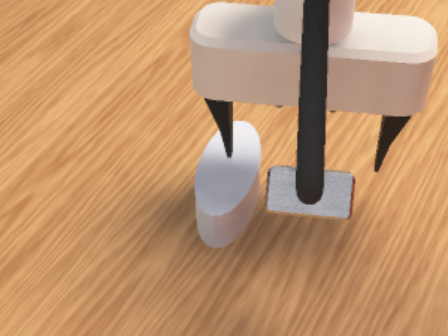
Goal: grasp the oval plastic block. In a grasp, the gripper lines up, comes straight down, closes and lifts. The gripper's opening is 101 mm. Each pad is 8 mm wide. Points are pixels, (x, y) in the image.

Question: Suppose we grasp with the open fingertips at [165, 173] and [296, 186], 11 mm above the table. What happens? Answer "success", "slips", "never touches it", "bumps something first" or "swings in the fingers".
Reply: success
